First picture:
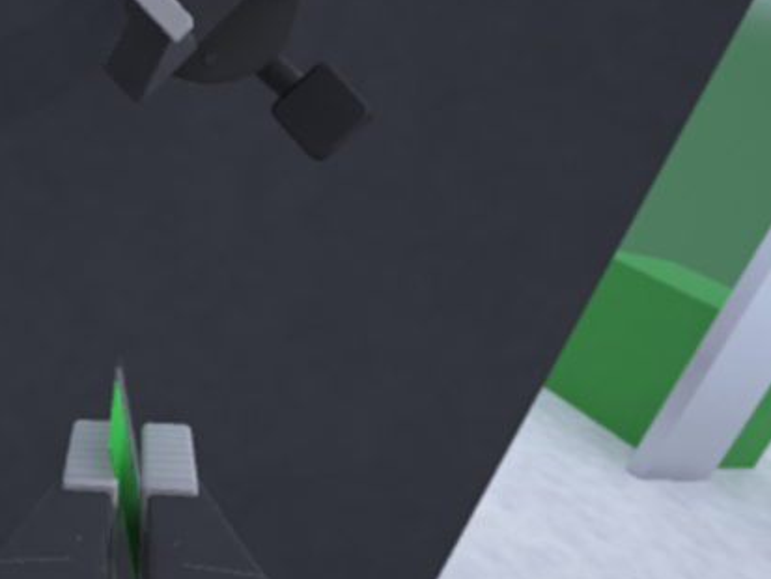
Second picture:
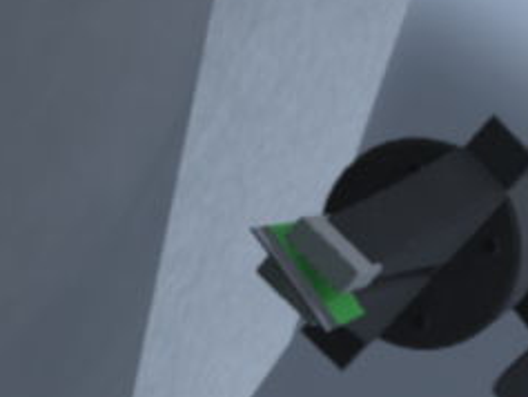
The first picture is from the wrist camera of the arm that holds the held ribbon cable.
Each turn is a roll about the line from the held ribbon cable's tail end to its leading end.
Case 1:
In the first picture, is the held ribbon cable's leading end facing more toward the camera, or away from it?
away
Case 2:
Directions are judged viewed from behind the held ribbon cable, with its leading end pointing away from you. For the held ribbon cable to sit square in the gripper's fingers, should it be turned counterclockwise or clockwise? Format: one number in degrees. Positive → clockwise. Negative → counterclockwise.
11.4
